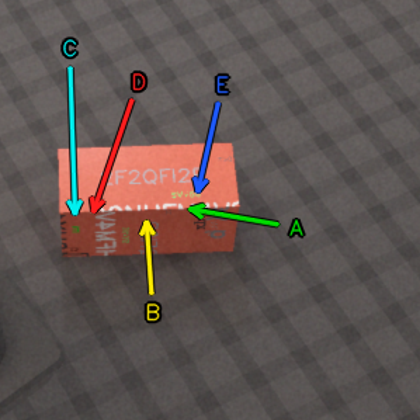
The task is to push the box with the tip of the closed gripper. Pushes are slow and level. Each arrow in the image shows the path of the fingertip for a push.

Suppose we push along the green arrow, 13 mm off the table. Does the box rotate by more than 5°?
No.
